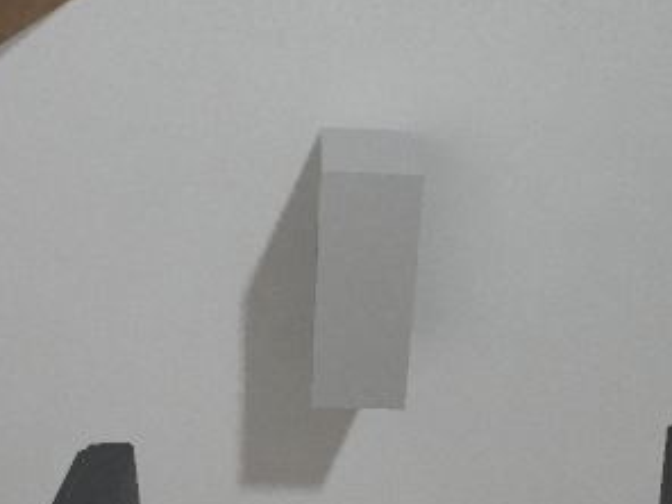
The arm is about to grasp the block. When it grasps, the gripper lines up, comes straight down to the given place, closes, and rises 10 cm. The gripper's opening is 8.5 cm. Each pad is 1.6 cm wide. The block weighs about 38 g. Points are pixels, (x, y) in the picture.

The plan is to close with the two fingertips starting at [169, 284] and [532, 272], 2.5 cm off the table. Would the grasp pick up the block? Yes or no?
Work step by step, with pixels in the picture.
Way in: clear.
The fingers overlap it by 0.7 cm from their tips.
Width at the pads: 2.2 cm
Once gripped, the pads press on it head-on.
Weight: about 38 g
Center of mass: [361, 264], 0.1 cm horizontally from the middle of where it's gripped
The pads can hold that.
Answer: Yes
